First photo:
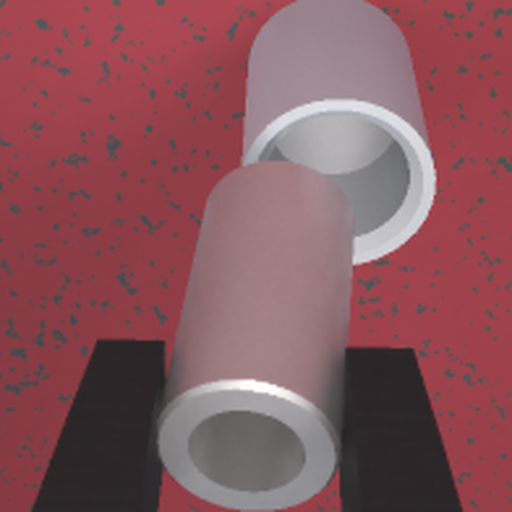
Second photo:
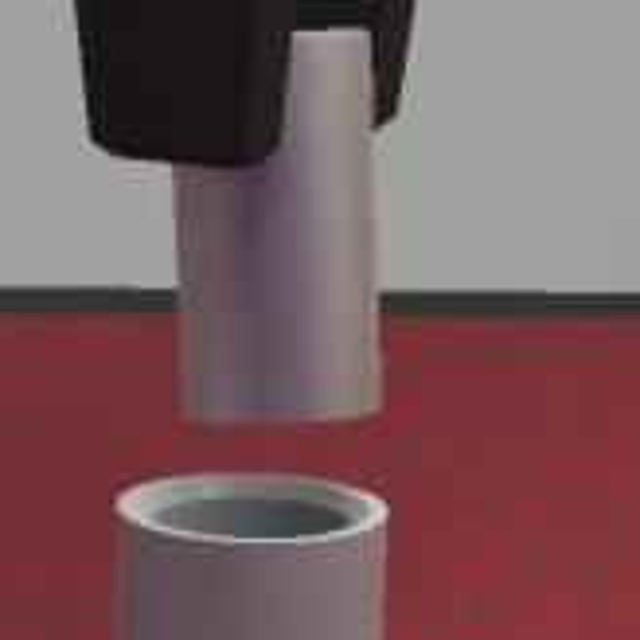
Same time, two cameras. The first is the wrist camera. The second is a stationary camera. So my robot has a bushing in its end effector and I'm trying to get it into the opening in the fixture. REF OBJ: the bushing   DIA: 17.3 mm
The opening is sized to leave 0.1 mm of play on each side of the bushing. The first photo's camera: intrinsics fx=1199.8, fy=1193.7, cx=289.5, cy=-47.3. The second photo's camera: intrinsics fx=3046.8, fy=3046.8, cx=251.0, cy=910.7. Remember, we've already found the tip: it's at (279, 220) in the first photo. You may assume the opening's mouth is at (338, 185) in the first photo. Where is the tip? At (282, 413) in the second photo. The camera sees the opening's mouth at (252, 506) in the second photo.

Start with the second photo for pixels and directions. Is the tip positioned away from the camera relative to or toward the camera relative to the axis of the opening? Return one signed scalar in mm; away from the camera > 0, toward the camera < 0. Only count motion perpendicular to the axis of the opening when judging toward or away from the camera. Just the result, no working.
6.5

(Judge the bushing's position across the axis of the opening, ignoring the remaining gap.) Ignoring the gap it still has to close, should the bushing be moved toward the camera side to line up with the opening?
Yes

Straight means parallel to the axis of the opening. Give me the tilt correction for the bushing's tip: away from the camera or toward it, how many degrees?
Away from the camera, 7°
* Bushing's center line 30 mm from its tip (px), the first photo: (248, 436)
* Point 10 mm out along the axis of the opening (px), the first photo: (341, 233)
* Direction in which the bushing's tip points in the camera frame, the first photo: [0.09, -0.47, 0.88]
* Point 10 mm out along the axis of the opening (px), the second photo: (255, 391)
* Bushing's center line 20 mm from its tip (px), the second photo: (273, 177)
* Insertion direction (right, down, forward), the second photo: [-0.03, 0.92, 0.38]
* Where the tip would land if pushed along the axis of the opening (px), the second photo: (279, 488)
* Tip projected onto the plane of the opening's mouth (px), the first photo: (280, 188)
